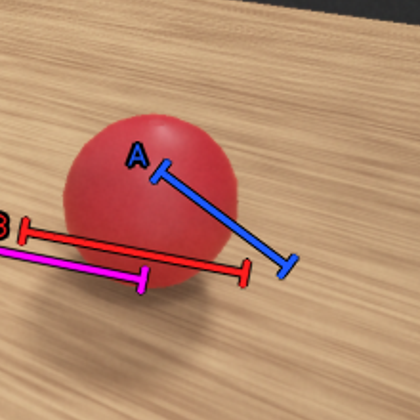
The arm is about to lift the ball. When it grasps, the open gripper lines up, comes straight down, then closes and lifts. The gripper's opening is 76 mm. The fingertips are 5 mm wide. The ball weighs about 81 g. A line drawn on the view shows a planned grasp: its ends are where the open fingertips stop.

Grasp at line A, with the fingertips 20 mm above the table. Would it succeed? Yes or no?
No
